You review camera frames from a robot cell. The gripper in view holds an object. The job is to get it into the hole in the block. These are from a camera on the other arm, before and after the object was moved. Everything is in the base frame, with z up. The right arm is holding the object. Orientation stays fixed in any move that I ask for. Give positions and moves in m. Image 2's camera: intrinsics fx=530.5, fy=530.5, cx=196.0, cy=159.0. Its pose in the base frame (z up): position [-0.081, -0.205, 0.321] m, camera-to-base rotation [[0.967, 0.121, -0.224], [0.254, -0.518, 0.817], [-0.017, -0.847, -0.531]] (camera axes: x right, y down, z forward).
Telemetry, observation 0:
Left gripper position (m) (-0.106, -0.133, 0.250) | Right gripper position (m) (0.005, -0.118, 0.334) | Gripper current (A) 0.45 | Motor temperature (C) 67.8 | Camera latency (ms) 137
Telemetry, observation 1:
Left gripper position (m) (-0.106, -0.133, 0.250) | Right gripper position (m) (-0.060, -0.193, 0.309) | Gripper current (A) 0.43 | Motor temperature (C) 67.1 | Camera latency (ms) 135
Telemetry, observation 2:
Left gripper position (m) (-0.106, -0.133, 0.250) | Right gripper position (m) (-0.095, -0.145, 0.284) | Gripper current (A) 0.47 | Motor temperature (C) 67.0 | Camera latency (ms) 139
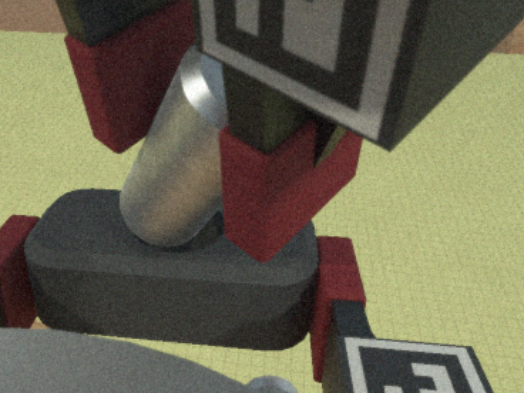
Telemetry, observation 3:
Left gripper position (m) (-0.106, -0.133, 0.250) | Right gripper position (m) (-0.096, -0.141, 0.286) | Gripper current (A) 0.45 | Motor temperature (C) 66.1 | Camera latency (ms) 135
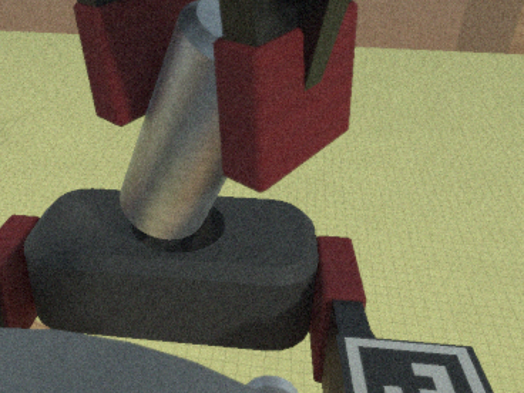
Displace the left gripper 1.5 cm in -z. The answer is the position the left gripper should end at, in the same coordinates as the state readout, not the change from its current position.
(-0.106, -0.133, 0.235)
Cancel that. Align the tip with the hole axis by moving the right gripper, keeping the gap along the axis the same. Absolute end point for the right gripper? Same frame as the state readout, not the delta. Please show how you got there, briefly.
Now at (-0.096, -0.141, 0.286)
Move by (0.002, 0.003, 0.000)
x: -0.096 + 0.002 = -0.094
y: -0.141 + 0.003 = -0.138
z: 0.286 + 0.000 = 0.286
Final answer: (-0.094, -0.138, 0.286)
